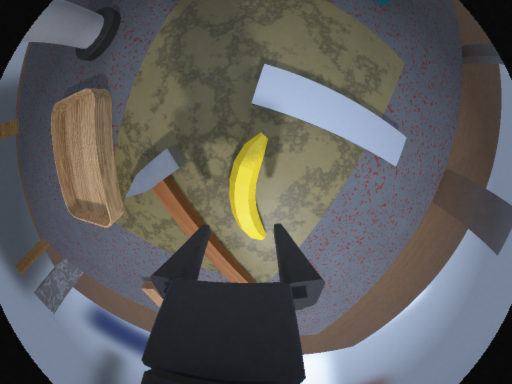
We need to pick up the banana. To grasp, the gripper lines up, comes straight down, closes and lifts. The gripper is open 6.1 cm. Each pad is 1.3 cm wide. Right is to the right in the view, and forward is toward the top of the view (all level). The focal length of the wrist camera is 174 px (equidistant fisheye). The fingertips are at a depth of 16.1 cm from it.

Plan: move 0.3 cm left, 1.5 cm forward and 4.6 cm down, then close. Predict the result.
It's held firmly, and lifts cleanly.

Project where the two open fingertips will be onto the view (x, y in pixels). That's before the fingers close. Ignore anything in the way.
(215, 195) and (267, 194)

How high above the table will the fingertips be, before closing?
0.8 cm
